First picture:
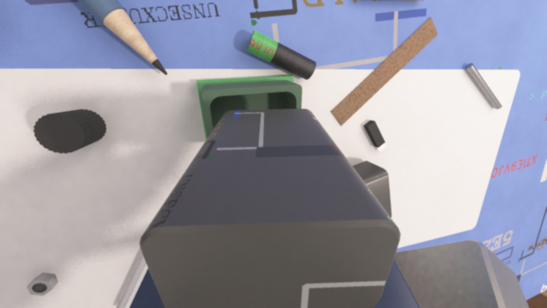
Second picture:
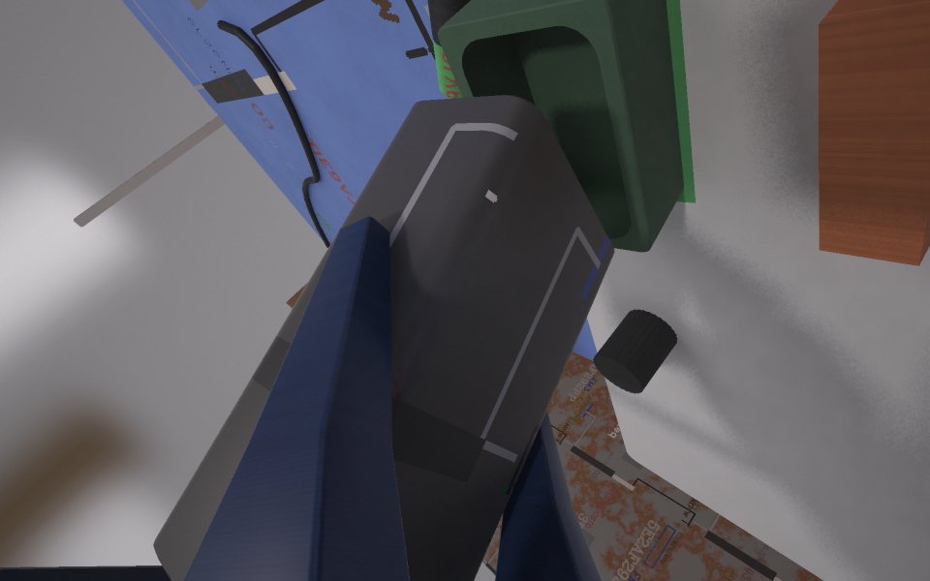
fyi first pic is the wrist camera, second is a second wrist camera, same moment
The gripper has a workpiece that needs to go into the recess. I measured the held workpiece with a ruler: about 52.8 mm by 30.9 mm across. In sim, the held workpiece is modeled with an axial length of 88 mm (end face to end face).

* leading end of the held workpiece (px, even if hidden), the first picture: (268, 134)
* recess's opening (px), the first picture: (256, 120)
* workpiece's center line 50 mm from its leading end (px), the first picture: (269, 182)
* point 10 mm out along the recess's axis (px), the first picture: (259, 124)
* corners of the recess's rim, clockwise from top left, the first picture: (208, 96), (297, 90), (295, 139), (215, 149)
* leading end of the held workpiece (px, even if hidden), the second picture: (523, 185)
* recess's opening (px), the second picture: (549, 149)
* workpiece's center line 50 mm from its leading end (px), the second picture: (417, 396)
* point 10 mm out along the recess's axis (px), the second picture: (529, 175)
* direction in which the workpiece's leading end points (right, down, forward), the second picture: [0.44, -0.87, 0.23]
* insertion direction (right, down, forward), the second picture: [0.54, -0.73, 0.41]
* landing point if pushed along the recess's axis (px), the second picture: (560, 136)
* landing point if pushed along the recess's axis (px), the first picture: (261, 125)

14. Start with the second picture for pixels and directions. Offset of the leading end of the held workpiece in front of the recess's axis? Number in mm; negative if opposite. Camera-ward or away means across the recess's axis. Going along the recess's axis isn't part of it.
5.3

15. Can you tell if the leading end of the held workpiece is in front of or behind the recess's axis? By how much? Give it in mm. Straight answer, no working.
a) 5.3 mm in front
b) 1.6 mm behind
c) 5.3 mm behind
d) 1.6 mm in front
a

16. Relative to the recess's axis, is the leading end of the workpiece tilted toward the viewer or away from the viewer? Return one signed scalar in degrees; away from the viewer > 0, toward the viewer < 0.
-10

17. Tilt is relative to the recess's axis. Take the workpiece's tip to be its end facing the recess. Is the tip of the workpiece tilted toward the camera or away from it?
toward

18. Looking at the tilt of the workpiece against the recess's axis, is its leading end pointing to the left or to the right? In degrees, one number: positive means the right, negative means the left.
-10

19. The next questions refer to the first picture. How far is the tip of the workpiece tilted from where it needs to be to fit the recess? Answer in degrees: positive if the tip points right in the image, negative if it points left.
+14°

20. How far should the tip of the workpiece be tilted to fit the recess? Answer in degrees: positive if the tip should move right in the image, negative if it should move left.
-14°
